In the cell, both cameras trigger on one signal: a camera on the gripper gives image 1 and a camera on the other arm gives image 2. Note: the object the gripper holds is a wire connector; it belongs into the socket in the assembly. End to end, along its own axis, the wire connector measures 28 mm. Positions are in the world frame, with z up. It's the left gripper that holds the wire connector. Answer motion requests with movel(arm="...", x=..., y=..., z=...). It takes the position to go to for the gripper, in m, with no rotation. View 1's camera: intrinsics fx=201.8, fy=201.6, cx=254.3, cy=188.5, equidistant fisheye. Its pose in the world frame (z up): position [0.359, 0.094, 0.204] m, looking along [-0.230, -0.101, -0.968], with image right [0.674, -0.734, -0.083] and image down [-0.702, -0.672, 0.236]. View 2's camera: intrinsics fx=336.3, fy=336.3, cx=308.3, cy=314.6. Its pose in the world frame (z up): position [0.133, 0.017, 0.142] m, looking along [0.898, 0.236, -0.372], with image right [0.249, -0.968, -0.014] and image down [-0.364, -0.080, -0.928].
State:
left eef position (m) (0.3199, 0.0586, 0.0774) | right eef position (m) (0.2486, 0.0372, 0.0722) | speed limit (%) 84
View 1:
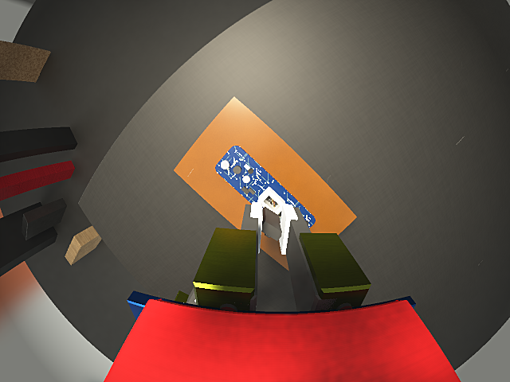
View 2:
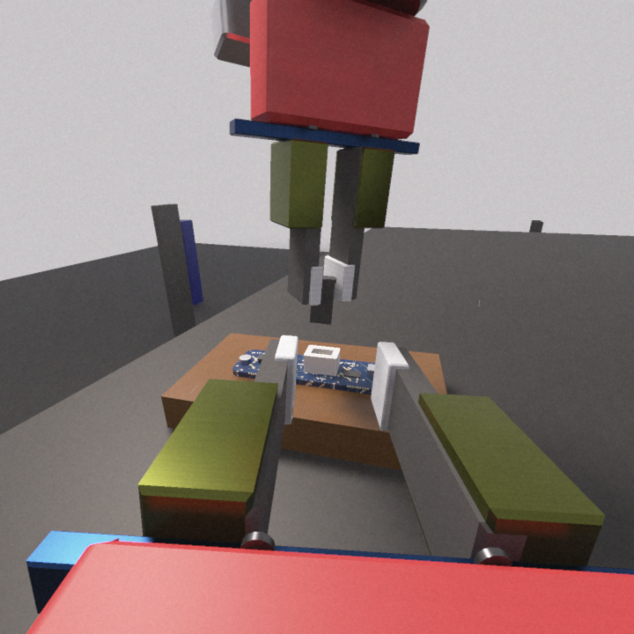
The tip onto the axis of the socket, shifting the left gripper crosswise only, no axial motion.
movel(arm="left", x=0.3219, y=0.0580, z=0.0774)
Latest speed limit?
84%
